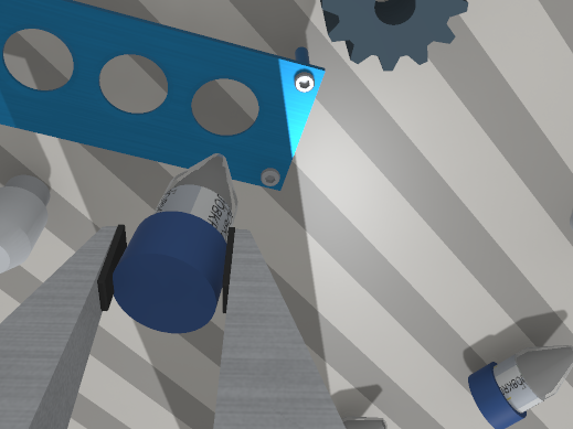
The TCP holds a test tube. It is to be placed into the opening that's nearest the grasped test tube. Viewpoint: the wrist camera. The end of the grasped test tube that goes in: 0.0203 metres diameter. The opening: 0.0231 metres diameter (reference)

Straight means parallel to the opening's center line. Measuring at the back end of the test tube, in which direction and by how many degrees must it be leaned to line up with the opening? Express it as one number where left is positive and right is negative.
-8°

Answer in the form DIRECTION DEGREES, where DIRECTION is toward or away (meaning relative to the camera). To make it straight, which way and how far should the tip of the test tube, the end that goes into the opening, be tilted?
away 2

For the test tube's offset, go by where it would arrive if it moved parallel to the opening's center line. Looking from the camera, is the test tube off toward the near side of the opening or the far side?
Far side
